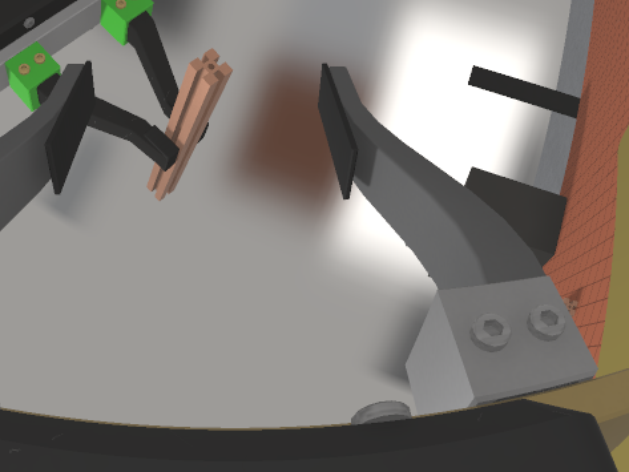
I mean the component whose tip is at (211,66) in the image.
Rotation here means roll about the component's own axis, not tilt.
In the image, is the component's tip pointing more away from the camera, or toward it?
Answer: toward
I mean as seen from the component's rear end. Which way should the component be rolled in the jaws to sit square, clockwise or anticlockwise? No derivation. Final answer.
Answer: clockwise
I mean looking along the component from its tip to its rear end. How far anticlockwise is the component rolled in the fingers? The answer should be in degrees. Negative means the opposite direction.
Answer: -4
